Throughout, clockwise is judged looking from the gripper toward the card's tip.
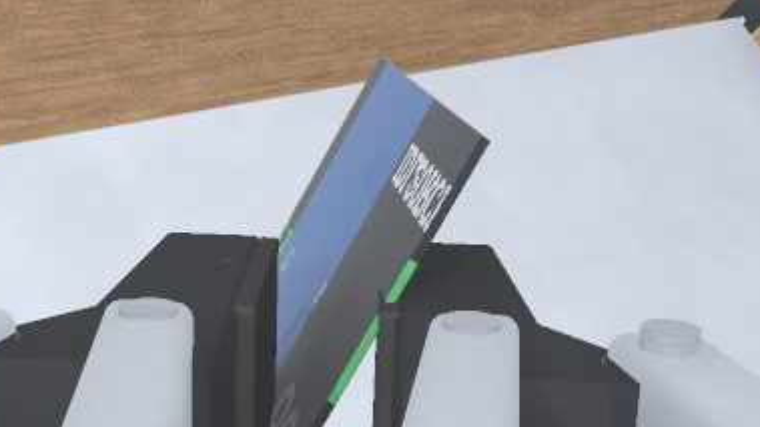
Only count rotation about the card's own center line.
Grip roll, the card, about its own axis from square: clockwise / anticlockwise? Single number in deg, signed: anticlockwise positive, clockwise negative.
-28
